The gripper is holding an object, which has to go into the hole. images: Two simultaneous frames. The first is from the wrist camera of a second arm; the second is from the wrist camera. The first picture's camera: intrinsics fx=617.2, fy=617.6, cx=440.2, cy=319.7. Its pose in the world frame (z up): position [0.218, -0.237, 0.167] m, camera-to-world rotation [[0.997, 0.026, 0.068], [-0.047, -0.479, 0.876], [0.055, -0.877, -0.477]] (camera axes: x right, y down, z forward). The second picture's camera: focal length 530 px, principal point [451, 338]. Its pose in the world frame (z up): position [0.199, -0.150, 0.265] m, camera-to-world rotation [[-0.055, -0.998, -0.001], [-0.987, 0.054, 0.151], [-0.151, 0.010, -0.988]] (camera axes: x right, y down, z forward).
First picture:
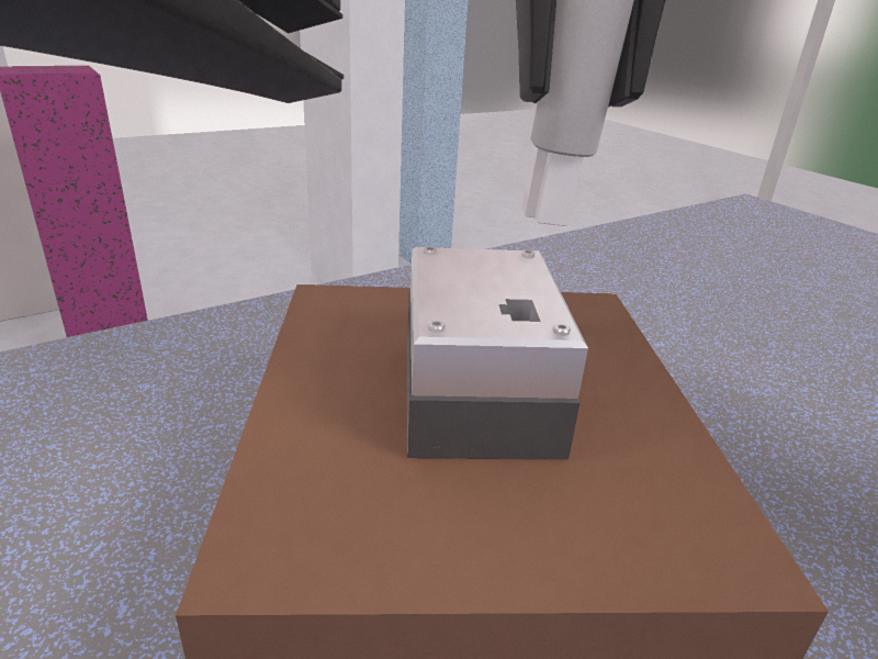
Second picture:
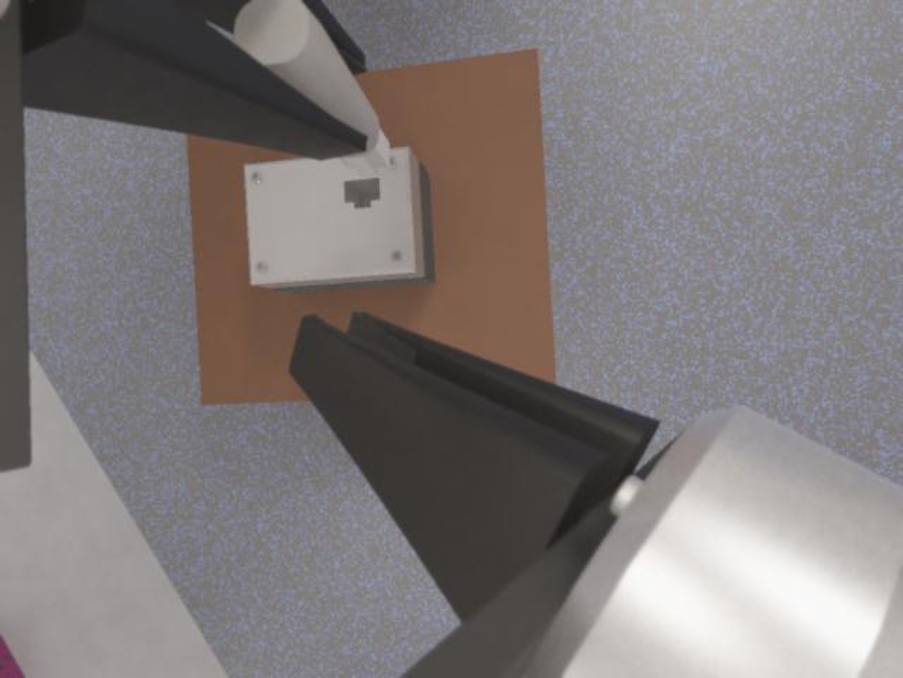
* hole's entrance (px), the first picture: [522, 309]
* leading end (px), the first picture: [547, 216]
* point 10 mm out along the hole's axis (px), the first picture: [527, 274]
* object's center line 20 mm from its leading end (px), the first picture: [567, 123]
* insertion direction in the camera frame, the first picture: [-0.06, 0.88, 0.48]
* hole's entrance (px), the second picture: [361, 190]
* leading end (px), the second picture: [369, 157]
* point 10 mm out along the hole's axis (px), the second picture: [351, 182]
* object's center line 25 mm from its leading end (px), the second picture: [335, 113]
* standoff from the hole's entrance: 29.6 mm
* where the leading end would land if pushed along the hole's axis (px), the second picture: [396, 186]
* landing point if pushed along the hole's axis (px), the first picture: [530, 332]
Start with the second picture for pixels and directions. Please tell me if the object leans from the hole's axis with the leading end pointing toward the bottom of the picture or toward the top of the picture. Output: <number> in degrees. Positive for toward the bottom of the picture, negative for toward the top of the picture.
4
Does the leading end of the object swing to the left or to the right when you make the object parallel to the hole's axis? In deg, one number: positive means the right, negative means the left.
0
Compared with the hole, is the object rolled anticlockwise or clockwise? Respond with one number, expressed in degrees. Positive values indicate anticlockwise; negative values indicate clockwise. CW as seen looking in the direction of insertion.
-2
